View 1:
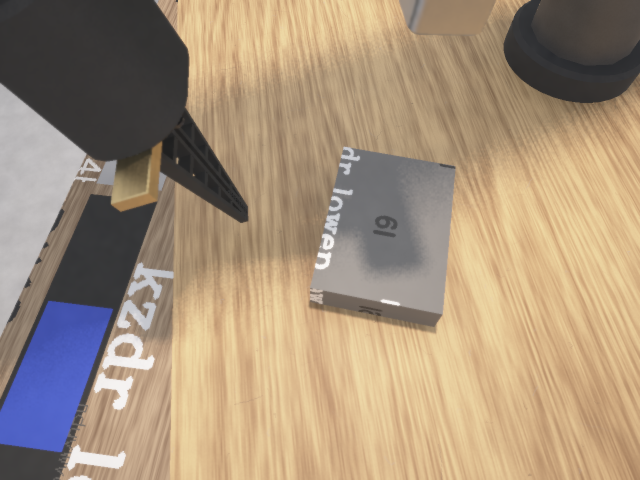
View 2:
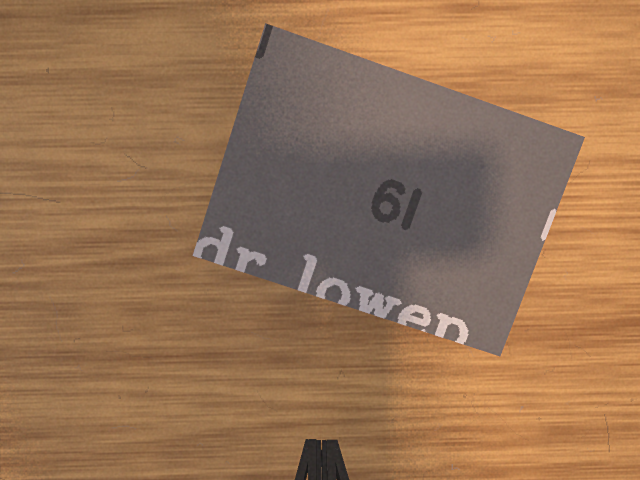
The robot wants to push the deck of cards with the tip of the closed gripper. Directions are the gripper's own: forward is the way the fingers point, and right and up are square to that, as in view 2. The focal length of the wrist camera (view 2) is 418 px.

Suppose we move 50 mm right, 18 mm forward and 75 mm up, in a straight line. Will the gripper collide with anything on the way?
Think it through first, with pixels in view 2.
Path of the gripper's tip: (321, 444) to (514, 186)
Height above the table: 10 mm to 17 mm
After 43 mm, a finger hits the deck of cards at (423, 326).
Answer: Yes

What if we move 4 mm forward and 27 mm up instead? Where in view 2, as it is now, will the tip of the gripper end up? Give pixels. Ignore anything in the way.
(323, 364)
